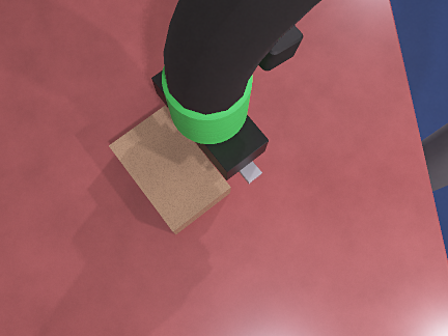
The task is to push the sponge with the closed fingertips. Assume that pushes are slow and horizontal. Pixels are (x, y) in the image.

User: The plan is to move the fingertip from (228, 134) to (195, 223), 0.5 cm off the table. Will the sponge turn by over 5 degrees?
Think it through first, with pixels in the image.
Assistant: In the image, it goes mostly down.
The center of mass is at (170, 169).
The push's line passes right of the center of mass.
Pushing down, right of the center of mass, turns it clockwise.
Answer: Yes
